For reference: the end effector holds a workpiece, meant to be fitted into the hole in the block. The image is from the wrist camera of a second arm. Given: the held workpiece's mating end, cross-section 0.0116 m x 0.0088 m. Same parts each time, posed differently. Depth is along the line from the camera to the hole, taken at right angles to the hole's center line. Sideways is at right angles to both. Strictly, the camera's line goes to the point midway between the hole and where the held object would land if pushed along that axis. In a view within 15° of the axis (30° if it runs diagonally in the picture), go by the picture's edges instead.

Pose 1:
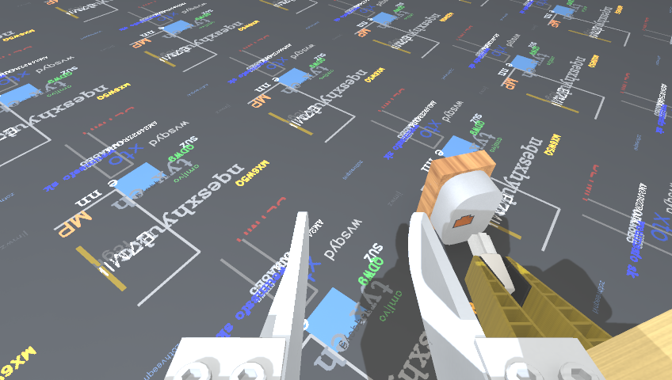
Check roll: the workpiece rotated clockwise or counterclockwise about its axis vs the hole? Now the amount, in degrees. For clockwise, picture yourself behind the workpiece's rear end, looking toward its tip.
Clockwise, 9°
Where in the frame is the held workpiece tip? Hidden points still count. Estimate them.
[478, 237]
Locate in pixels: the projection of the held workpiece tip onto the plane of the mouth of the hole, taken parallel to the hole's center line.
[464, 217]

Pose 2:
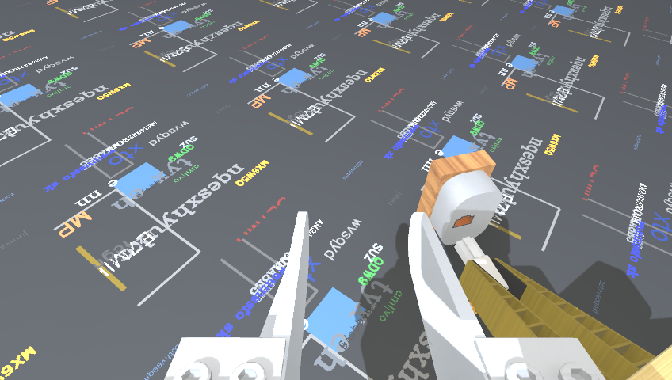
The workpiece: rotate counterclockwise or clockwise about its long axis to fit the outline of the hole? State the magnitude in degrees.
0°
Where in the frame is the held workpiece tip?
[463, 241]
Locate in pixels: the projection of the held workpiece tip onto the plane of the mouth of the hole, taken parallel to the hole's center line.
[454, 227]

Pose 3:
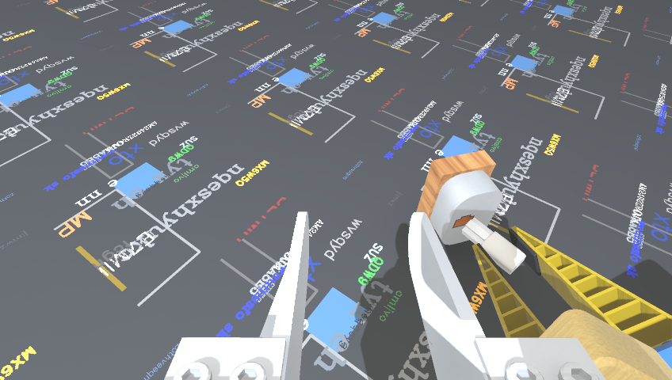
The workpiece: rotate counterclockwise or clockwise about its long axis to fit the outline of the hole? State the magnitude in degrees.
Clockwise, 22°
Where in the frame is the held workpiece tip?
[467, 225]
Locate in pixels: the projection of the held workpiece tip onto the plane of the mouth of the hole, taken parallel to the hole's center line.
[464, 220]

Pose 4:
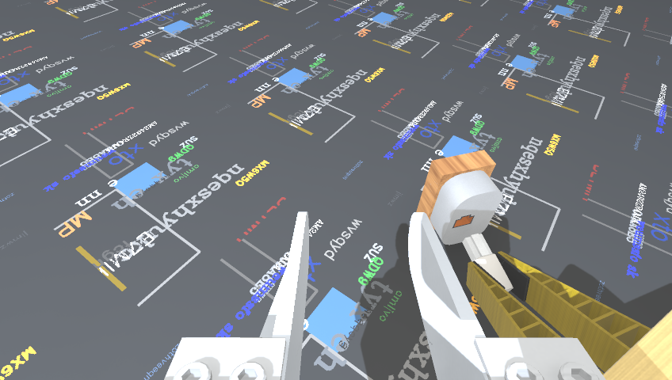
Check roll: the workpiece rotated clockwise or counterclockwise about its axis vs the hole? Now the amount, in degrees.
Counterclockwise, 3°
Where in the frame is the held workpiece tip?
[471, 237]
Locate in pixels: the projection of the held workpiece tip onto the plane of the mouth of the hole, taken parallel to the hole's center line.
[462, 224]

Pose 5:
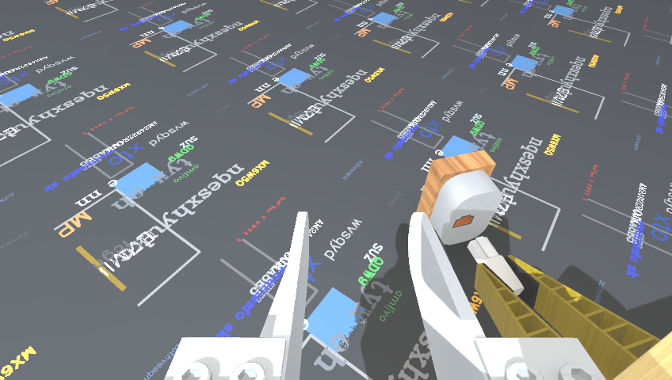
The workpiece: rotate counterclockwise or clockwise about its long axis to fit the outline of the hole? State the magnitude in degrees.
0°
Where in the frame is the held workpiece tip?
[476, 241]
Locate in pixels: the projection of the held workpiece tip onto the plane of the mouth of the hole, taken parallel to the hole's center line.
[463, 221]

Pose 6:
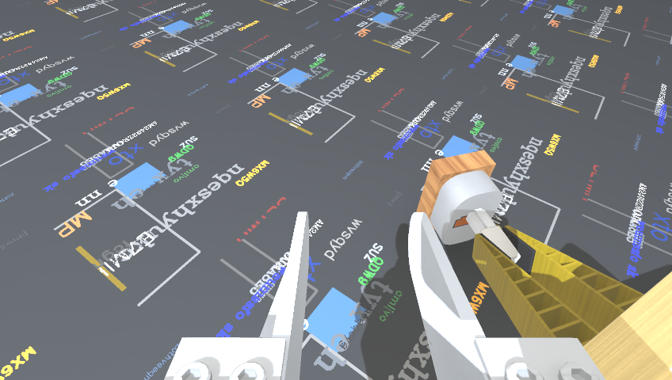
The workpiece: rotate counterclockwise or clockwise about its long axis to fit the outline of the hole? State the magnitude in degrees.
Counterclockwise, 4°
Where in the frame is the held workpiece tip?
[474, 214]
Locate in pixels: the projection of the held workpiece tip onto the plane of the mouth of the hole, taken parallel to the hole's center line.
[474, 213]

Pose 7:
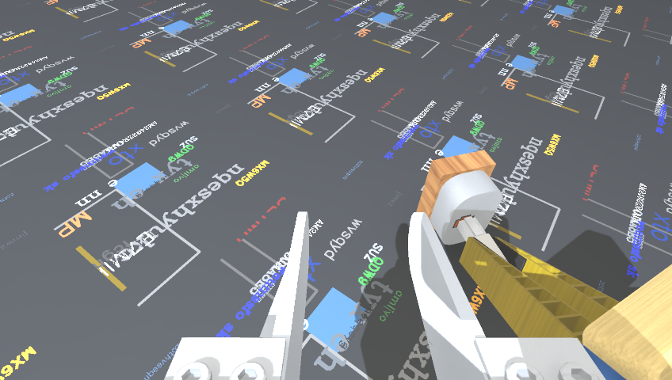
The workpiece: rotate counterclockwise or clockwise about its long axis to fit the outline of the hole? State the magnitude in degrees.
Clockwise, 4°
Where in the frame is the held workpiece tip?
[466, 221]
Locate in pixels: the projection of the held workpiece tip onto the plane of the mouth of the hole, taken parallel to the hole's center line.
[465, 221]

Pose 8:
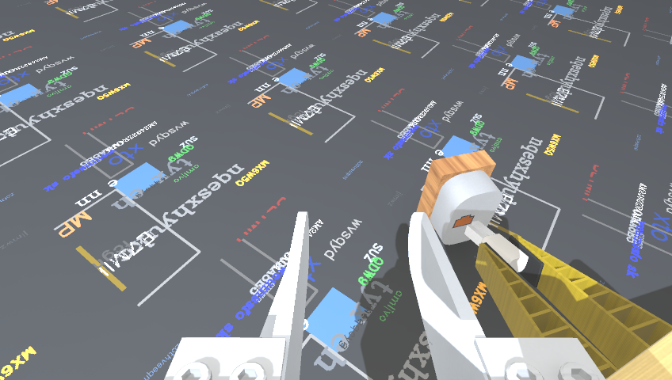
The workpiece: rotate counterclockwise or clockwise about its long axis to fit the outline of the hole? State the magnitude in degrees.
Counterclockwise, 10°
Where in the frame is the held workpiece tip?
[472, 228]
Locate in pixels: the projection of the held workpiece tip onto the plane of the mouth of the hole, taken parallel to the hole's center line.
[465, 217]
